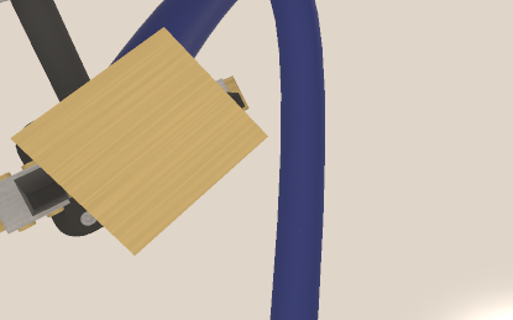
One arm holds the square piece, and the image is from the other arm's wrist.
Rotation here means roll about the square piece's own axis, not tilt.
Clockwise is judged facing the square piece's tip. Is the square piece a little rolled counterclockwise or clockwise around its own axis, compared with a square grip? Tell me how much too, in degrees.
15° counterclockwise
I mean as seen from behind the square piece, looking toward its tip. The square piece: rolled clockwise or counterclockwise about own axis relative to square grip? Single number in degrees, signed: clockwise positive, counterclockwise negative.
15
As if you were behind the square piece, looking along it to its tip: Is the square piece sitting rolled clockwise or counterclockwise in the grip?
clockwise
